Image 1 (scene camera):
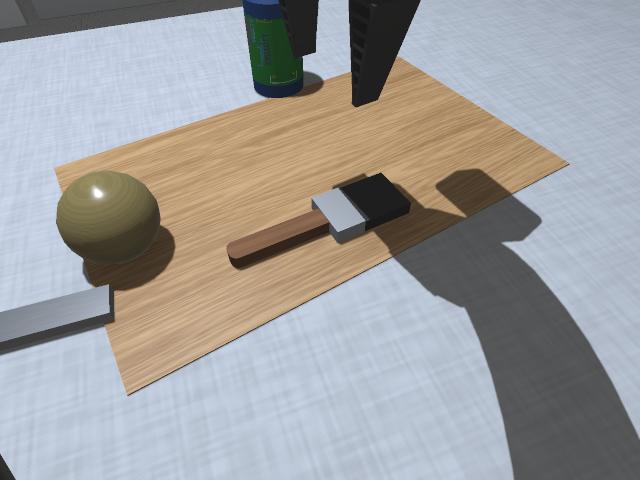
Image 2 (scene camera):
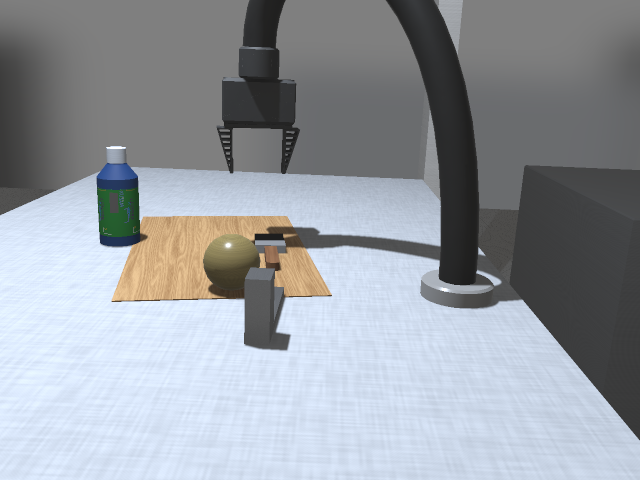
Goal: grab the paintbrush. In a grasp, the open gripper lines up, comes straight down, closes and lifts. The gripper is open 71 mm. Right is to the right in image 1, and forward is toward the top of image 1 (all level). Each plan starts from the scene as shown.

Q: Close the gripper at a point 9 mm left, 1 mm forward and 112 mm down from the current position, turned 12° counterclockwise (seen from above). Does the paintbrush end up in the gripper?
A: No

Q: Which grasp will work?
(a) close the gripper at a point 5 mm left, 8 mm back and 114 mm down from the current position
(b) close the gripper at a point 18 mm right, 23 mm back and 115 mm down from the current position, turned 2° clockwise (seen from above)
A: (b)

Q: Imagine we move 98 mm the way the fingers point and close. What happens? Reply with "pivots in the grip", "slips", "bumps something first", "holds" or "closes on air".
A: closes on air

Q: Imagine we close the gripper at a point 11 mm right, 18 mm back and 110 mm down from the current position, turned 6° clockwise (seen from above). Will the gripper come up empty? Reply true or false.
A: false

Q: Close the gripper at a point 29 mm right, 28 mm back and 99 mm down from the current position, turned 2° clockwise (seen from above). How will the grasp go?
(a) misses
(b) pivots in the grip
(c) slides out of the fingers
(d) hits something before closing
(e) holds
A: a

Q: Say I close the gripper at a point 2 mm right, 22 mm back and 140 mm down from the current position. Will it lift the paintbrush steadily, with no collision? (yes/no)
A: no
